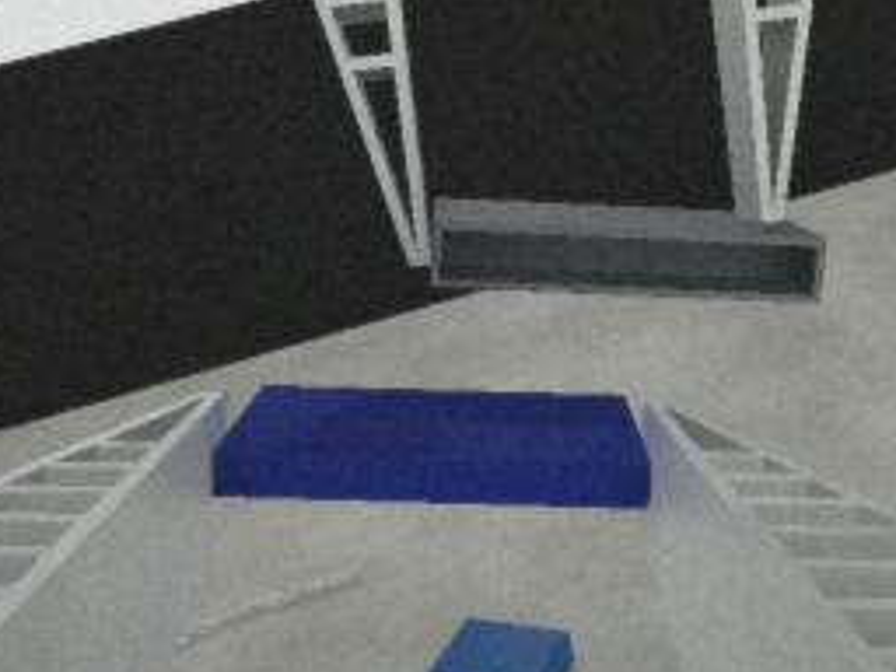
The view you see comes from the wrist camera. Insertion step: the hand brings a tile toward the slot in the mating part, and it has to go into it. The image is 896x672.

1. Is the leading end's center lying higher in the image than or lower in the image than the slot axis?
Lower
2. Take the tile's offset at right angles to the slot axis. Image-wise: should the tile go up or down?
Up
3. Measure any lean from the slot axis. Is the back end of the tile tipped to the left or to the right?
left
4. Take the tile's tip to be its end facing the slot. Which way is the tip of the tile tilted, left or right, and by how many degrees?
Right, 2 degrees
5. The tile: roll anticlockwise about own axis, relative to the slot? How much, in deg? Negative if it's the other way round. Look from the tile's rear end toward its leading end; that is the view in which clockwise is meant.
1
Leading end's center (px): (443, 407)
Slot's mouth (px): (628, 262)
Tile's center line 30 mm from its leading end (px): (432, 468)
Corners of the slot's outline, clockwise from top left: (441, 229), (817, 246), (813, 295), (439, 279)
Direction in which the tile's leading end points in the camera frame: [0.02, -0.19, 0.98]
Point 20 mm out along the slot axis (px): (649, 285)
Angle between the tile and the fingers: 2°
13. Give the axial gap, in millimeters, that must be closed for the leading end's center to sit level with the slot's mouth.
Can't tell exactly from nearly end-on: probably 0 to 12 mm. A look from the side would settle it.
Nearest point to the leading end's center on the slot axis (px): (629, 264)
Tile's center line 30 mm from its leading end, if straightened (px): (442, 469)
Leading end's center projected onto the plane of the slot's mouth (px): (443, 405)
